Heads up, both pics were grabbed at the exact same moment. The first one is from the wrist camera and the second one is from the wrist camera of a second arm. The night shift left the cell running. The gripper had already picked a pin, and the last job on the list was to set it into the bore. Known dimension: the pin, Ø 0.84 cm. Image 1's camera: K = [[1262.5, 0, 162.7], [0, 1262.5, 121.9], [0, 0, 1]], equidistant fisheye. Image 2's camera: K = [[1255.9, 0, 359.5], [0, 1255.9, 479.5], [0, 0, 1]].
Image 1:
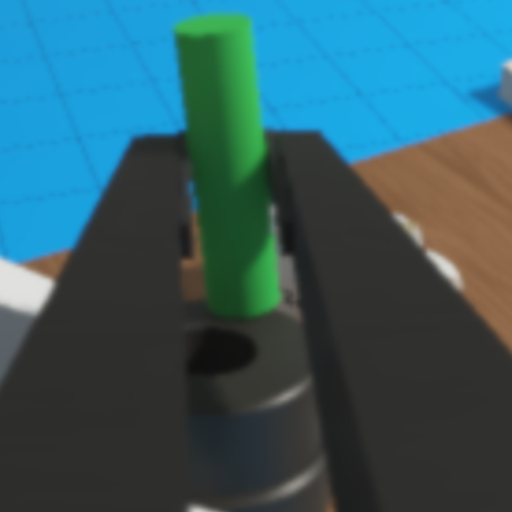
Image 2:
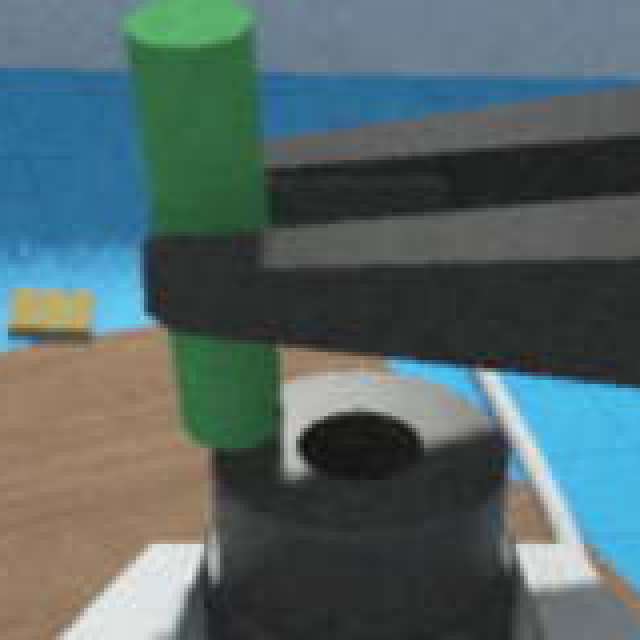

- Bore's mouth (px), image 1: [210, 350]
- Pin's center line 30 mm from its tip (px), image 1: [215, 48]
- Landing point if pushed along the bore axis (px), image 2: [233, 423]
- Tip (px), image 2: [233, 417]

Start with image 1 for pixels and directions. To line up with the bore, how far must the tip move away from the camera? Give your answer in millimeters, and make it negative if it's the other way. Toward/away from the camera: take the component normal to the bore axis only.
-10.2

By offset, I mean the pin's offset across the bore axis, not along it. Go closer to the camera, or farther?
Closer.
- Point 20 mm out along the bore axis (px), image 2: [359, 211]
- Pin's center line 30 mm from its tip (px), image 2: [193, 63]

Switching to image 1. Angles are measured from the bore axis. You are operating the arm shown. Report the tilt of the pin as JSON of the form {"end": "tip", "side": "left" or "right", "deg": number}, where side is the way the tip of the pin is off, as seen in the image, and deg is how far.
{"end": "tip", "side": "right", "deg": 6}

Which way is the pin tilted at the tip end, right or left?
Right
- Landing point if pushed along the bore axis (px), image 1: [243, 304]
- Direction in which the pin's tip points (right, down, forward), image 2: [0.02, 0.75, 0.66]
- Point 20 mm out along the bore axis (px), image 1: [208, 180]

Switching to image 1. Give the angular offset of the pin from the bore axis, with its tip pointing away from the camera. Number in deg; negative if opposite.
-1

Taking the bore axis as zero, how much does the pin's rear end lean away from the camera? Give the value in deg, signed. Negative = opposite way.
1
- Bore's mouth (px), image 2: [359, 444]
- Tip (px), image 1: [243, 300]
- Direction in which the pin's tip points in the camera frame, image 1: [0.12, 0.94, 0.32]

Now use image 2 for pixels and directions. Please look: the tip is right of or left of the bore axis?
Left

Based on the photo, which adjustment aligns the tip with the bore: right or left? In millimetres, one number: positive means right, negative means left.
10.2

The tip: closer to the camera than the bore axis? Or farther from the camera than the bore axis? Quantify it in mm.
Farther, 3.8 mm
